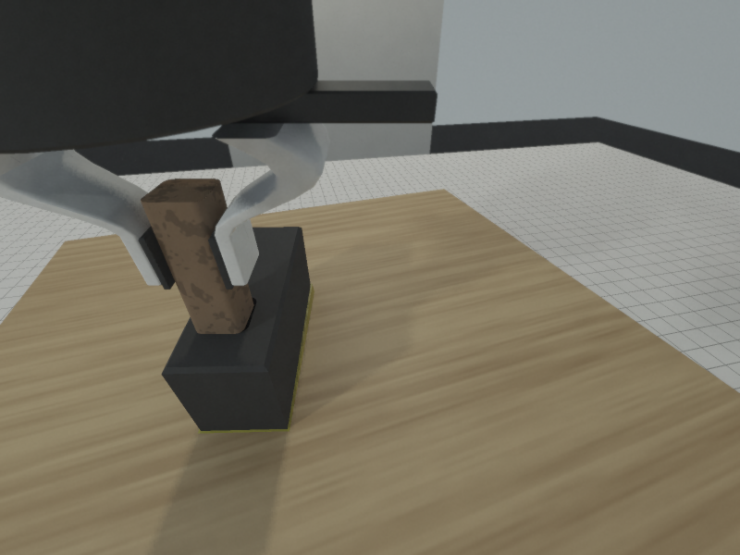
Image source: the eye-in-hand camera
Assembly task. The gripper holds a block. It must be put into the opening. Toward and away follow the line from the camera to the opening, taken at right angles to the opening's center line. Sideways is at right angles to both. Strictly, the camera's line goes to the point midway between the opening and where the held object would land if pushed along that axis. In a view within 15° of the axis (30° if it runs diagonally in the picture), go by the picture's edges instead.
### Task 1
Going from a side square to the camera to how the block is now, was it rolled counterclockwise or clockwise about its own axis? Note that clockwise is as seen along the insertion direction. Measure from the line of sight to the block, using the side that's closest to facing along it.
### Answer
Clockwise

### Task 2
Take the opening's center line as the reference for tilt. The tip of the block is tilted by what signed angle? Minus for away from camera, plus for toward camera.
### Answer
+3.6°

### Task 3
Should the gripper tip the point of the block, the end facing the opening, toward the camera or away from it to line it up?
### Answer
Away from it

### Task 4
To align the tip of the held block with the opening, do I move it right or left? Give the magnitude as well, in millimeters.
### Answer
1.0 mm right

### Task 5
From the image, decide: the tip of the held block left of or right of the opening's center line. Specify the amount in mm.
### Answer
1.0 mm left

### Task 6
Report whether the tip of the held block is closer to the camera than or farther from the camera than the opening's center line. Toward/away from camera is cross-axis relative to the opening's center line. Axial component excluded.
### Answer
Closer

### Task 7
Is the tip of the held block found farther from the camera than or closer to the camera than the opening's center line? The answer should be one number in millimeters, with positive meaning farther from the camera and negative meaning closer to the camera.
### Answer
-1.7

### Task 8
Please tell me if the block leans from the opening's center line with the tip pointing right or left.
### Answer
Left

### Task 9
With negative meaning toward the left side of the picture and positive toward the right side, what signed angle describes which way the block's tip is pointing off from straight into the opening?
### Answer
-2.1°

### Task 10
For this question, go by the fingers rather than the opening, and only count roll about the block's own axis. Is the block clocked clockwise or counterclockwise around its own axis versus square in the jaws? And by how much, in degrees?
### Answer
0.0°
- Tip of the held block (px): (226, 317)
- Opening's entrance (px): (228, 314)
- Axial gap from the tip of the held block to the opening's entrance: 0.7 mm
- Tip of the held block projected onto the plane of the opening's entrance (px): (226, 318)
